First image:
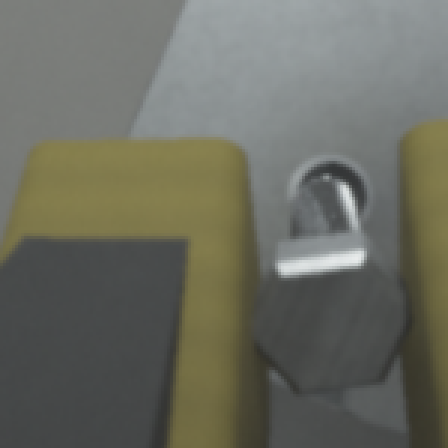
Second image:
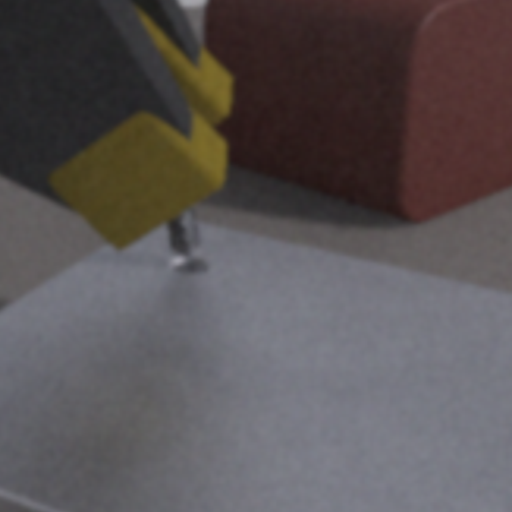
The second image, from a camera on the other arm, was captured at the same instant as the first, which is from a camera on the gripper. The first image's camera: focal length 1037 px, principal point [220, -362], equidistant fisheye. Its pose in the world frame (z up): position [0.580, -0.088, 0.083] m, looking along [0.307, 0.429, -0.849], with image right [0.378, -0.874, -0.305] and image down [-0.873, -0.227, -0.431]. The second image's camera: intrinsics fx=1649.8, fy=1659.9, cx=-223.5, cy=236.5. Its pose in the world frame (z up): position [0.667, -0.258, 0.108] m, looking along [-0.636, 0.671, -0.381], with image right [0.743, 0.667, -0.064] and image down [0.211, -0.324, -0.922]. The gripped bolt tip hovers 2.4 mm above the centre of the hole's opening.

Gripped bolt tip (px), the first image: [324, 207]
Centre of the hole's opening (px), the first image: [329, 196]
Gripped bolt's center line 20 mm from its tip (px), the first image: [330, 322]
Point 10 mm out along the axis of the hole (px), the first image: [290, 210]
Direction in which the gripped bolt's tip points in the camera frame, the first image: [0.08, 0.29, 0.95]
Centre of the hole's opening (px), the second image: [190, 265]
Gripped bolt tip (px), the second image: [186, 248]
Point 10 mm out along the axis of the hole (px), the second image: [192, 194]
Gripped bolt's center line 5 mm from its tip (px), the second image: [180, 217]
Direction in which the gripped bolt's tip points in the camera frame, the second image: [0.29, 0.81, 0.50]
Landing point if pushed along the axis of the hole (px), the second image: [186, 265]
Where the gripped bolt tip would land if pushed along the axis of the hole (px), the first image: [333, 204]

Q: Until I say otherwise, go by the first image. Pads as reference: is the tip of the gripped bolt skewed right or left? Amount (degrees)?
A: 0°

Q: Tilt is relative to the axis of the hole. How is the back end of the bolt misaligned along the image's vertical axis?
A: Tilted down

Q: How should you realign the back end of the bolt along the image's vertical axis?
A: Tilt it up

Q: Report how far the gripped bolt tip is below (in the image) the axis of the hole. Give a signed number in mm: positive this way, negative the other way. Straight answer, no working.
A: 0.5

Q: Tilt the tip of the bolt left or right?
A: Right

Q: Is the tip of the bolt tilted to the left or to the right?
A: The tip is tilted to the left.
